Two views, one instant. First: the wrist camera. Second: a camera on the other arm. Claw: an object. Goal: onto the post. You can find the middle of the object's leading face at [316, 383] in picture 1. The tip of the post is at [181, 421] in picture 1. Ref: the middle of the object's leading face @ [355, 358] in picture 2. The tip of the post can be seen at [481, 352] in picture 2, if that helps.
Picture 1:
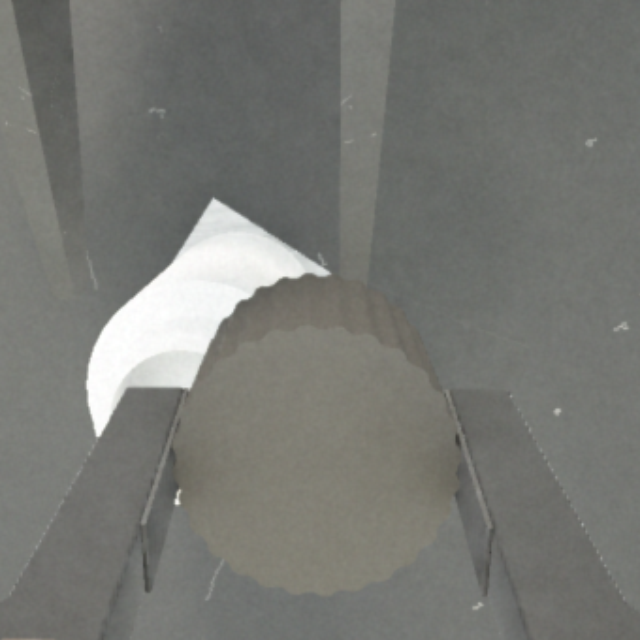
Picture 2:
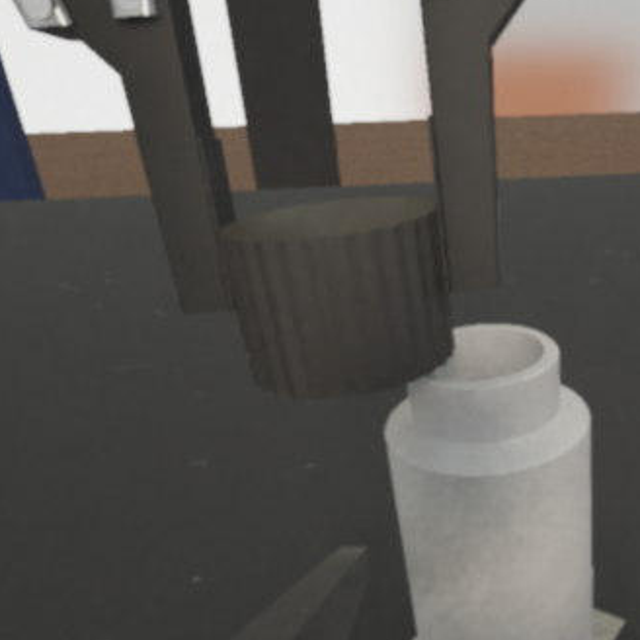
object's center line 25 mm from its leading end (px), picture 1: [316, 455]
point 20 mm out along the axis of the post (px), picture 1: [156, 472]
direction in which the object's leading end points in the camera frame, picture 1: [0.02, -0.15, 0.99]
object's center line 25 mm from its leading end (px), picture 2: [332, 229]
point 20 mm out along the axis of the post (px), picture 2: [473, 258]
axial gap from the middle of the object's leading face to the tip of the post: 4.3 mm
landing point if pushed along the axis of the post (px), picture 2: [359, 377]
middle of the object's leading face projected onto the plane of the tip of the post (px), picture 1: [316, 375]
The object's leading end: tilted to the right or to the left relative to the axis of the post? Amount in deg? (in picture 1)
left, 2°
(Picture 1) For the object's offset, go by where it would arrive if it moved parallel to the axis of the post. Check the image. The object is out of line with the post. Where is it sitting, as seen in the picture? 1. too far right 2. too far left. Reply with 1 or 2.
1
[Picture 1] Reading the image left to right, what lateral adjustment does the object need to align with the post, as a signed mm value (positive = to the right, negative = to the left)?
-20.7 mm
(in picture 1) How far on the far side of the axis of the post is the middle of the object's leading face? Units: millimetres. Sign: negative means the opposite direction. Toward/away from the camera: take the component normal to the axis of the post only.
-15.2
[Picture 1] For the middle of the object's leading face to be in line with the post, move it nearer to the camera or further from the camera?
further
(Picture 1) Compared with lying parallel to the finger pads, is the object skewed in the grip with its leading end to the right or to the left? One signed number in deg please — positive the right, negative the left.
0
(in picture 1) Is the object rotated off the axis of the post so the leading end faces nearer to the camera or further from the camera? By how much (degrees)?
nearer, 3°
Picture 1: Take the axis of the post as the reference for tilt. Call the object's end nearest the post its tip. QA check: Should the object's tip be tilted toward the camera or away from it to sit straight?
The tip should be tilted 3° away from the camera.
